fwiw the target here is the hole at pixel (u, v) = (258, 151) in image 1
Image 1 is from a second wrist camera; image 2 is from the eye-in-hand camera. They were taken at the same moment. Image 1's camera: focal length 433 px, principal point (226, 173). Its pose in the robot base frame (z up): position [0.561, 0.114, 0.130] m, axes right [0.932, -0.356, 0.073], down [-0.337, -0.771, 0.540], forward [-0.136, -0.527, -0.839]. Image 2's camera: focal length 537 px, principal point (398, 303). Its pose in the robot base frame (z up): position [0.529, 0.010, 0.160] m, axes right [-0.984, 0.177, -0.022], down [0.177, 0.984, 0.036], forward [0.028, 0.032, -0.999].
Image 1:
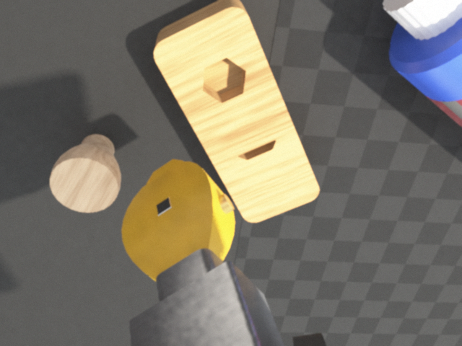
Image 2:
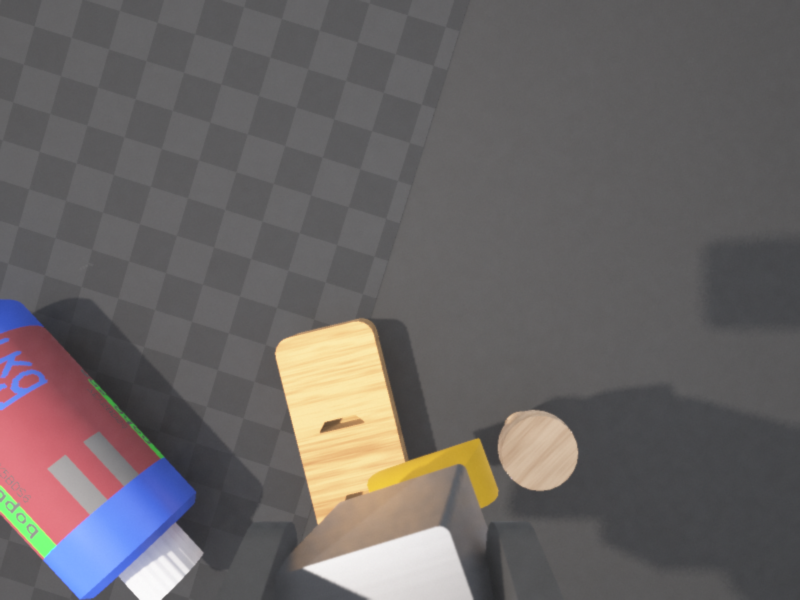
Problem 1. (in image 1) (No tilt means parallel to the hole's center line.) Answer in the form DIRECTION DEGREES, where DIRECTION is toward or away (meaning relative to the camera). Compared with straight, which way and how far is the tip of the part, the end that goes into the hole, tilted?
toward 4
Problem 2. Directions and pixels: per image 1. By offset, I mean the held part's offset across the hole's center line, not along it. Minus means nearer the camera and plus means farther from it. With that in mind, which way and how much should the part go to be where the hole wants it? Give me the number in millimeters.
+3 mm
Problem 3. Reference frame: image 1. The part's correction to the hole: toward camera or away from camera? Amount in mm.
Away from camera, 3 mm.
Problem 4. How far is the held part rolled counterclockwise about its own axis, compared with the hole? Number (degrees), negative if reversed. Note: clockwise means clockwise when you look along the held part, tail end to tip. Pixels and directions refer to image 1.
7
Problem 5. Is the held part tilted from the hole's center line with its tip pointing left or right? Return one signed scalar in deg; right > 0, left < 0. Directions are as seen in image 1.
-10
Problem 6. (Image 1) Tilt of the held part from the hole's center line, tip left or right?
Left
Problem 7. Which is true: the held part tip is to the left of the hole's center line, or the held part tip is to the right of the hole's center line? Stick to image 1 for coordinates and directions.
Left
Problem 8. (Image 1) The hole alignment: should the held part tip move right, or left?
Right
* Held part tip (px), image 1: (164, 167)
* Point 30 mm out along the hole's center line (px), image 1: (274, 209)
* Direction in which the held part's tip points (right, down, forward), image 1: [-0.25, -0.57, 0.78]
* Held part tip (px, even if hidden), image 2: (444, 459)
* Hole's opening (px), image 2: (341, 423)
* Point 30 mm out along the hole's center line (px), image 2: (323, 458)
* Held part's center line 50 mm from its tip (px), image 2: (413, 528)
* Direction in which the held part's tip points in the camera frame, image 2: [0.18, 0.06, 0.98]
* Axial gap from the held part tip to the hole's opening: 10 mm
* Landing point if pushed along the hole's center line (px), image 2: (441, 448)
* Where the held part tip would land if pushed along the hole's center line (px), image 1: (166, 150)
